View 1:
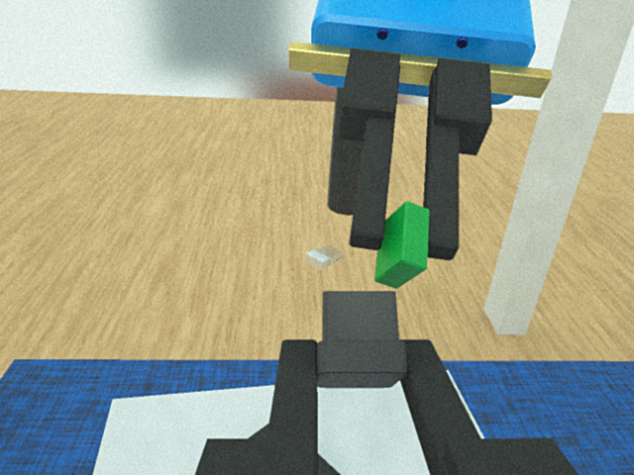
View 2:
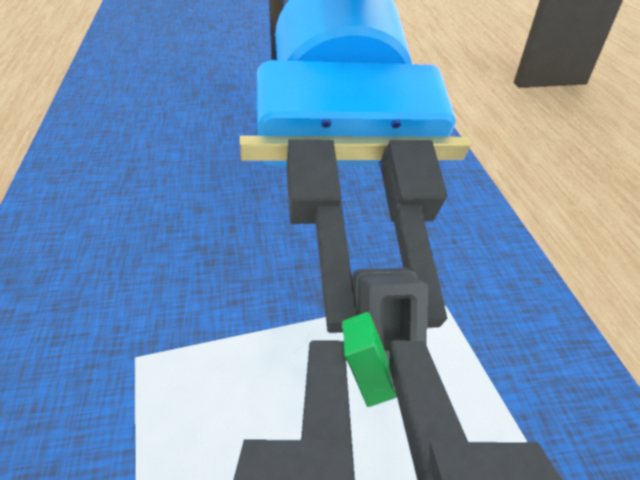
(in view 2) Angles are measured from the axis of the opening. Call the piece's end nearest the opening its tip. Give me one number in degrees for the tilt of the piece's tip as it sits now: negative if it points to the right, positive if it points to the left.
-8.9°

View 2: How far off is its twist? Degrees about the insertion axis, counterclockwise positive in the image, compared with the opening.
+22.0

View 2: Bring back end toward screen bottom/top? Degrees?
Toward screen top, 7.1°

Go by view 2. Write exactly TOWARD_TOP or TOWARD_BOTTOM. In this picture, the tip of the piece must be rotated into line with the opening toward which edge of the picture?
TOWARD_BOTTOM

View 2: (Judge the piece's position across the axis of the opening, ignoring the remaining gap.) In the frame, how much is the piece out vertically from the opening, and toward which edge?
1 mm, toward the bottom edge

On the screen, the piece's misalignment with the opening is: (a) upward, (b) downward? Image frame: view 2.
(b) downward

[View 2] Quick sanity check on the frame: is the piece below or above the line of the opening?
Below

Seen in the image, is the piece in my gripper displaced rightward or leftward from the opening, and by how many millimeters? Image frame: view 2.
Leftward, 15 mm

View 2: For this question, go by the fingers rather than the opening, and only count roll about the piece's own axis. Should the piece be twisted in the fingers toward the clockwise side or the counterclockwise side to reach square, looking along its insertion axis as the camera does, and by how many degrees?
the clockwise side, 22.0 degrees
